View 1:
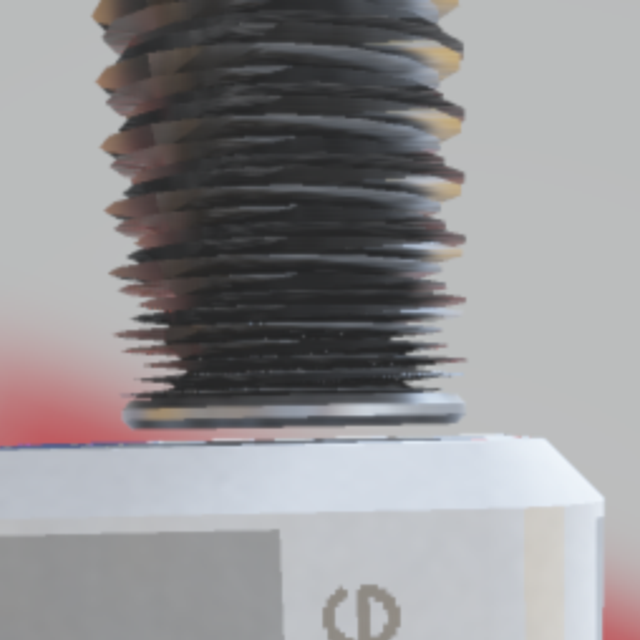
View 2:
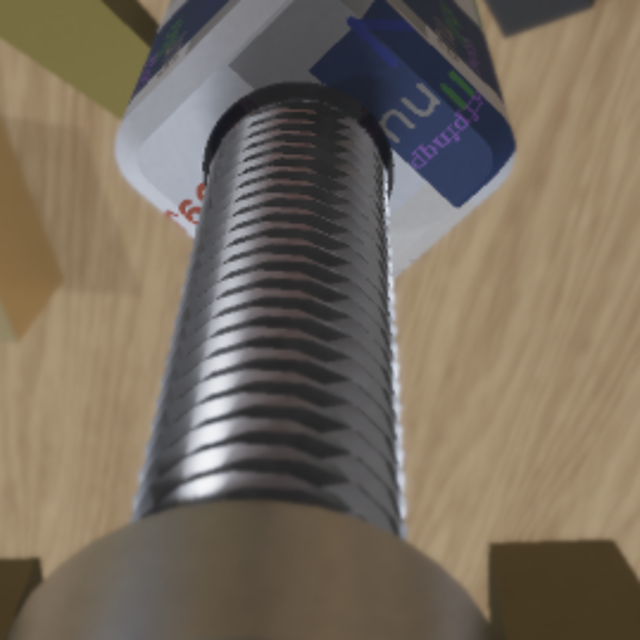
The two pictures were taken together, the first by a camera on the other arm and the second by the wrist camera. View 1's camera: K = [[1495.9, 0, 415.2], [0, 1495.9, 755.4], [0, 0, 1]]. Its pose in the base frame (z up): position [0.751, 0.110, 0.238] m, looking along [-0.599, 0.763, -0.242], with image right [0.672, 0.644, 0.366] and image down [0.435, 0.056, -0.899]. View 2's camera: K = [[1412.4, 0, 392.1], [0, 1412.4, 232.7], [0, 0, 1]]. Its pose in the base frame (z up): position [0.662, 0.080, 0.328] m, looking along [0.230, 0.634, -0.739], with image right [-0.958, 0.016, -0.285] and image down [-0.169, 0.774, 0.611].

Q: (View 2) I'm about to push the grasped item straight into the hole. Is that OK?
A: Yes. It's lined up and straight, so push it straight in.
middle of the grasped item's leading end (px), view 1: (296, 426)
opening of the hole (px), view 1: (293, 441)
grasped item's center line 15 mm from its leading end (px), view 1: (283, 68)
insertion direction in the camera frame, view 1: [0.02, 0.98, 0.22]
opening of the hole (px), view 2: (298, 172)
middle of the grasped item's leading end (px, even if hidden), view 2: (298, 177)
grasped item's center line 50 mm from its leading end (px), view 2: (270, 518)
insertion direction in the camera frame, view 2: [-0.03, -0.43, 0.90]
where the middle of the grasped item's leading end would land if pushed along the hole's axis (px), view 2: (299, 174)
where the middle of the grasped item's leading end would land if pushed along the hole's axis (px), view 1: (296, 441)
